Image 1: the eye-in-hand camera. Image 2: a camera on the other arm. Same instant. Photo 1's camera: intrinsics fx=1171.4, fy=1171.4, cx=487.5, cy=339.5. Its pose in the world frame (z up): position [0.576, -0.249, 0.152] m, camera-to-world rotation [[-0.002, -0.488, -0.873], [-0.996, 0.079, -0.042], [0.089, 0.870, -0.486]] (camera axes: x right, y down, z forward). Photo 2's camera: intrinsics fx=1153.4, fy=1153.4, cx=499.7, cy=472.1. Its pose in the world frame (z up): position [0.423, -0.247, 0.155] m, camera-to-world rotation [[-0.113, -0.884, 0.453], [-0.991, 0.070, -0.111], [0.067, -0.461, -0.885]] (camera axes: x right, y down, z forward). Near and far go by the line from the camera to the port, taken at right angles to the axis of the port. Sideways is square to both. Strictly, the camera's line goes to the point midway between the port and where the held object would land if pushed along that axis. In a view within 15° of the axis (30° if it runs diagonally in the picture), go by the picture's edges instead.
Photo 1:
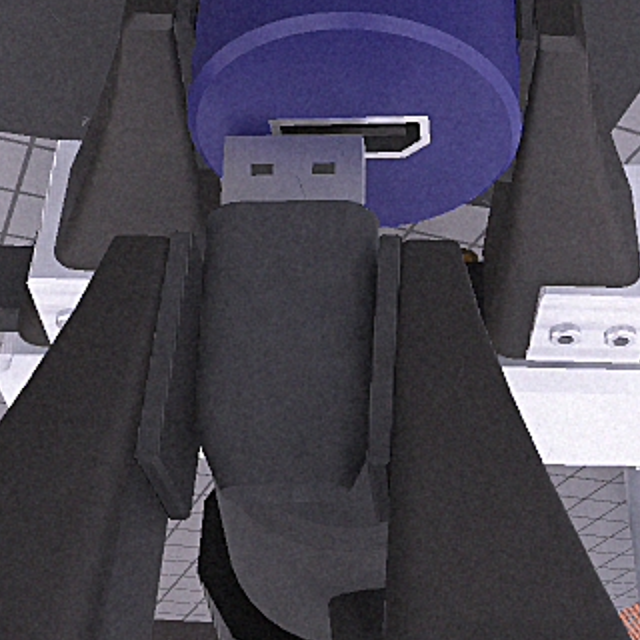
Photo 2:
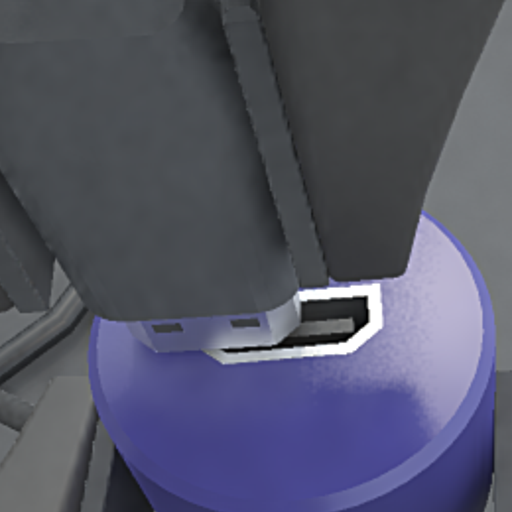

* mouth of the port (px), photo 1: (351, 138)
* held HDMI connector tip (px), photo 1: (296, 145)
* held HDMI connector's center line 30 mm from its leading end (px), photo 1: (287, 418)
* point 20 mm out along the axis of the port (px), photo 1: (347, 303)
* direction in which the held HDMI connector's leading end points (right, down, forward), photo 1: [-0.04, -0.92, 0.39]
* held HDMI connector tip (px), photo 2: (217, 326)
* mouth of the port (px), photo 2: (286, 325)
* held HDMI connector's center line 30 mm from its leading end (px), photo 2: (115, 86)
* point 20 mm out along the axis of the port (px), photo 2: (242, 162)
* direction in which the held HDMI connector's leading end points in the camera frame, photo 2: [-0.03, 0.36, 0.93]
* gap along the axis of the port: 1 mm
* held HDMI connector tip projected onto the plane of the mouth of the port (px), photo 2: (218, 330)
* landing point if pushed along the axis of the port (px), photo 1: (297, 139)

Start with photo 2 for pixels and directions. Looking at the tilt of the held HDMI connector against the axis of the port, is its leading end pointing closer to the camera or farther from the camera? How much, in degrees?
farther, 5 degrees

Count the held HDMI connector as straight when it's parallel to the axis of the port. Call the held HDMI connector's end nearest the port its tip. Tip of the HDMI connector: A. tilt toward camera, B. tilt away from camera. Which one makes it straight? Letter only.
A

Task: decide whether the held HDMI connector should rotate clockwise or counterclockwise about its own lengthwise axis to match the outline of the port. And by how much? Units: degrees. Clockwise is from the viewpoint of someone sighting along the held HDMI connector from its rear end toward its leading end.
counterclockwise, 1 degree
